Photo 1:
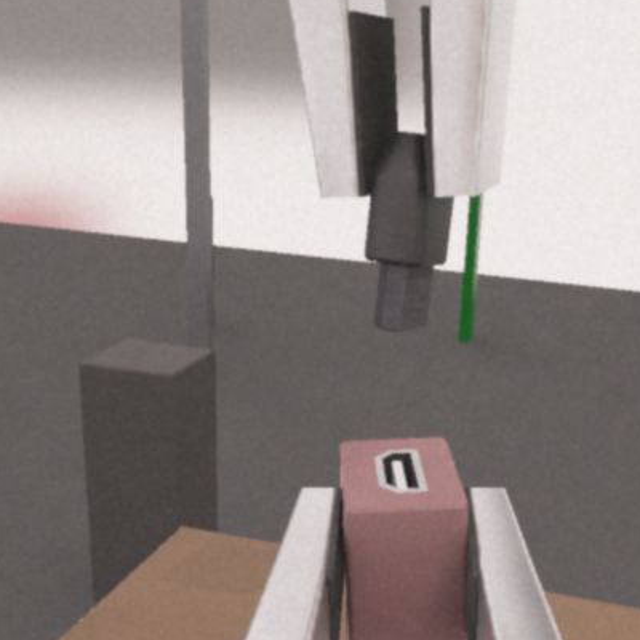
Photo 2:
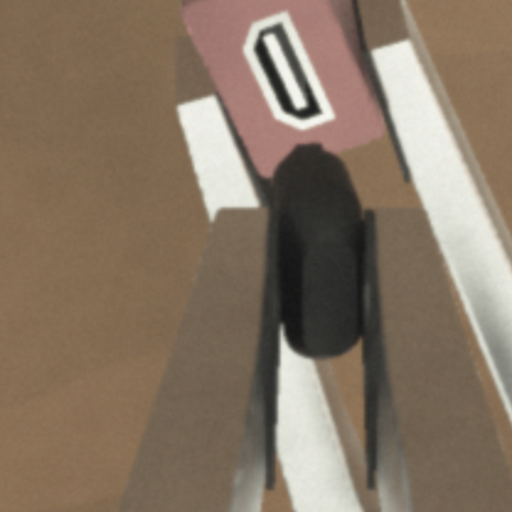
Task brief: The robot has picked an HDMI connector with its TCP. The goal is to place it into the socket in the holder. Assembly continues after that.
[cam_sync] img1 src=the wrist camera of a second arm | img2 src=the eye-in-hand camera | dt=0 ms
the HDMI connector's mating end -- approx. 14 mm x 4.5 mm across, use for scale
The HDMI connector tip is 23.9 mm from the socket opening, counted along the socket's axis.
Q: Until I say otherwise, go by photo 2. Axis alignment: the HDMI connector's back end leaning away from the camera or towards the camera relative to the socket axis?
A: towards

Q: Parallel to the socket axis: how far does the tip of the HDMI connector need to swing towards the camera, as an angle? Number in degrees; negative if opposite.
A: 10

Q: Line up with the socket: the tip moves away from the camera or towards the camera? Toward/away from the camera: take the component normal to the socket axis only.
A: towards

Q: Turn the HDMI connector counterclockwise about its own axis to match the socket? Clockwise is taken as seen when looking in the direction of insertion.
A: yes

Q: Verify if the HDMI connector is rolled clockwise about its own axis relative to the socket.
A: yes

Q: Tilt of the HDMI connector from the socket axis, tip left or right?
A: left

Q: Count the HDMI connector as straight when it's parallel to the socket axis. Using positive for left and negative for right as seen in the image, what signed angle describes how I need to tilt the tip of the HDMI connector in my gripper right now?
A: -5°
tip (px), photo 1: (399, 326)
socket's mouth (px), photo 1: (399, 470)
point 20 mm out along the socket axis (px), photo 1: (397, 345)
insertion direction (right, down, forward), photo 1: [0.01, 0.94, 0.34]
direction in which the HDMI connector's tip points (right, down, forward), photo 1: [-0.11, 0.97, 0.20]
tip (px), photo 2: (301, 200)
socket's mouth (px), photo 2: (285, 74)
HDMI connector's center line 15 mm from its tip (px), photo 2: (316, 253)
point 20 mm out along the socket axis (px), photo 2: (288, 154)
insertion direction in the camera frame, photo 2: [-0.05, -0.47, 0.88]
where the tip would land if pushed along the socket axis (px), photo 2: (296, 100)
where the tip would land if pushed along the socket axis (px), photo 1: (401, 481)
